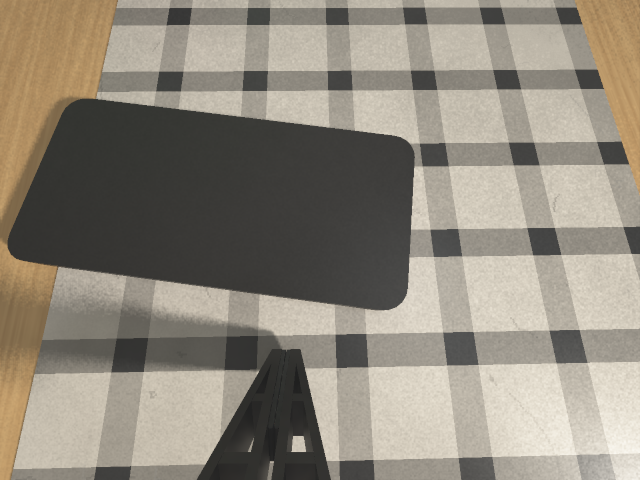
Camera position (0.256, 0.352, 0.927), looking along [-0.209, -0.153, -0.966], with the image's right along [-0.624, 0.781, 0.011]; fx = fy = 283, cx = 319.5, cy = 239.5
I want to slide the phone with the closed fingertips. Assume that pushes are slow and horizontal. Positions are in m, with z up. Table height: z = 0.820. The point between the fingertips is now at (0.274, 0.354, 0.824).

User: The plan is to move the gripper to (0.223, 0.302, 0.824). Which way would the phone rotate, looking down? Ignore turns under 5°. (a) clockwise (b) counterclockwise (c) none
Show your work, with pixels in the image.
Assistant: The push goes from (286, 362) to (269, 169).
In the image, it goes mostly up.
The center of mass is at (225, 198).
The push's line passes right of the center of mass.
Pushing up, right of the center of mass, turns it counterclockwise.
Answer: b
